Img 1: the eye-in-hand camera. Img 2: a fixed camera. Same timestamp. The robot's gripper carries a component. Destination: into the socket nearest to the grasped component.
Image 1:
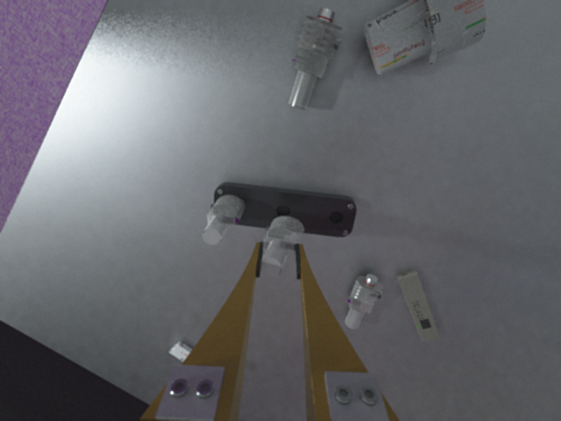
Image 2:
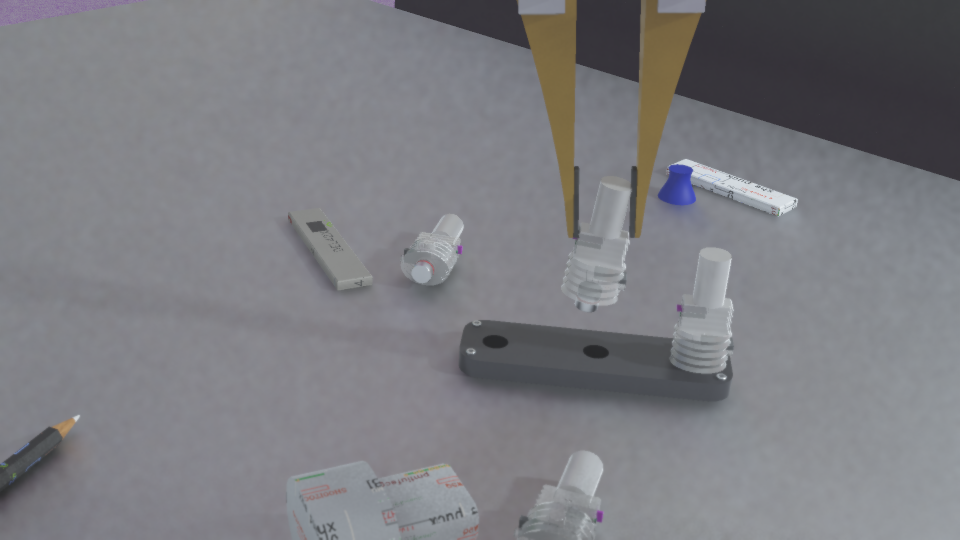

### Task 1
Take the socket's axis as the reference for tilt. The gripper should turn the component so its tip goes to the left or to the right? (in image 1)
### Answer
So the tip goes to the left.

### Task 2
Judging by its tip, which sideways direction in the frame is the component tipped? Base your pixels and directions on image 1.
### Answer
Right

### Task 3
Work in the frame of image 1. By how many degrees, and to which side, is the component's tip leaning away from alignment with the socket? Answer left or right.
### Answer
7 degrees, right

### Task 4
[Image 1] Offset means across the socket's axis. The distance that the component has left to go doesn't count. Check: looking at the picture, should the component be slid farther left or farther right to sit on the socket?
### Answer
Farther left

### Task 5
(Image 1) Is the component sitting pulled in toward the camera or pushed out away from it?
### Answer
Pulled in toward the camera, 1.6 mm.

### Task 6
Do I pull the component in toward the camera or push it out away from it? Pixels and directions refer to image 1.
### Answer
Push it out away from the camera, 1.6 mm.

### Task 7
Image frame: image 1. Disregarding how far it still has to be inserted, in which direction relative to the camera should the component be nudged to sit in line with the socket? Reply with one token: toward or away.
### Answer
away
